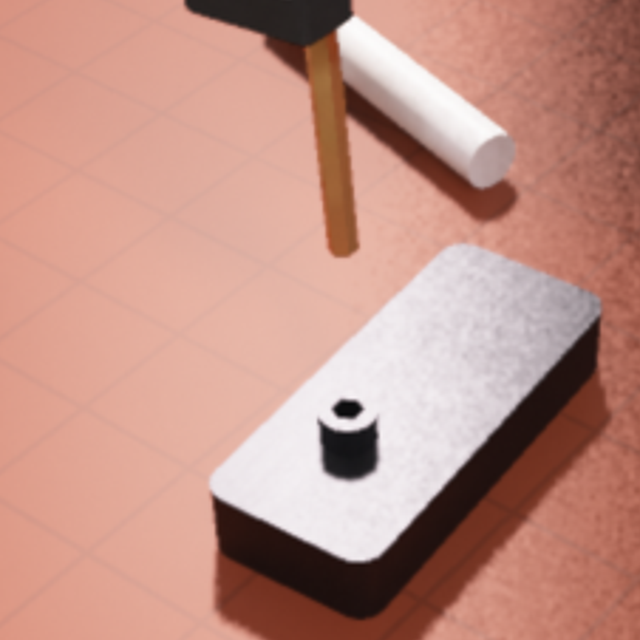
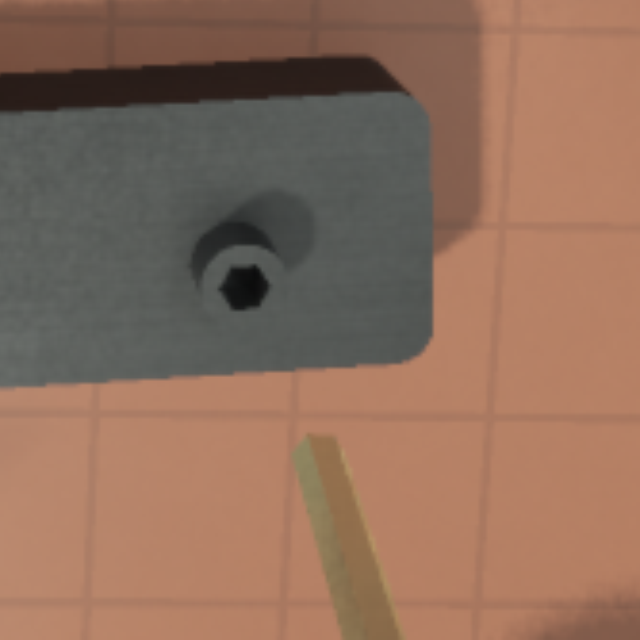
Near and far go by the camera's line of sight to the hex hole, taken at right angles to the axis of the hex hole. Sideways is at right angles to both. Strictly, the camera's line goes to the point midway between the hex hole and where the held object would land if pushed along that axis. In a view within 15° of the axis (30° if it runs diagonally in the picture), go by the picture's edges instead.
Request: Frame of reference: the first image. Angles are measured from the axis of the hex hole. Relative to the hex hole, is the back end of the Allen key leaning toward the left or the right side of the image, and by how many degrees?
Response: Toward the left side, 3.4 degrees
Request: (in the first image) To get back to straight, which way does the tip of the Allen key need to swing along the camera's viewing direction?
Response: Away from the camera
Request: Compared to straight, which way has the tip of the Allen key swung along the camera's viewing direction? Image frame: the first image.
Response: Toward the camera
